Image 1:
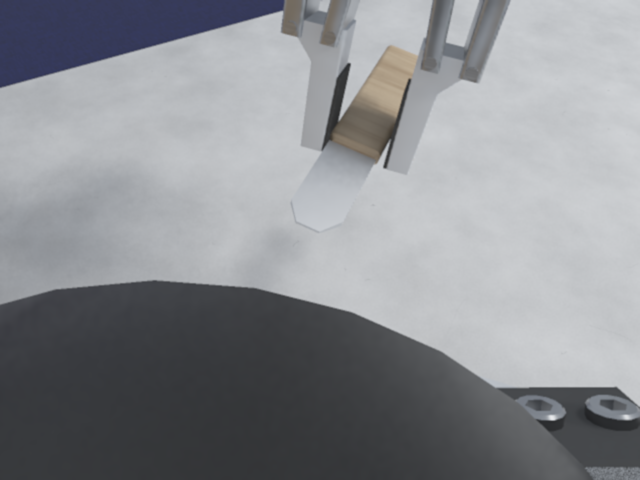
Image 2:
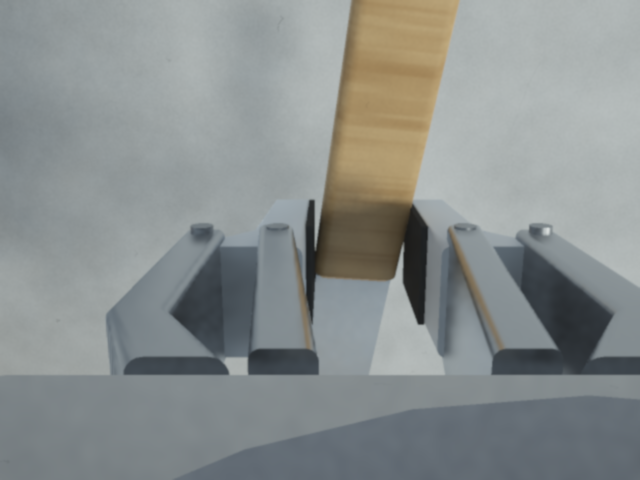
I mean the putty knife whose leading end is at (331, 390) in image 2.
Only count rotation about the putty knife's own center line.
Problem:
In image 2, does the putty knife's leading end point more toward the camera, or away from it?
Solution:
away

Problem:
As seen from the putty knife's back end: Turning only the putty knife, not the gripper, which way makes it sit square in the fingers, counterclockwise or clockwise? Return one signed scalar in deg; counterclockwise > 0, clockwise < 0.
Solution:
-4

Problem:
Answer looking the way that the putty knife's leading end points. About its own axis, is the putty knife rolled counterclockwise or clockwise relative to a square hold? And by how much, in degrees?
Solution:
counterclockwise, 4°

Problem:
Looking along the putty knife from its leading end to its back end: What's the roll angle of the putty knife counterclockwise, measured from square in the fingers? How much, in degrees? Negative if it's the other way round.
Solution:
-4
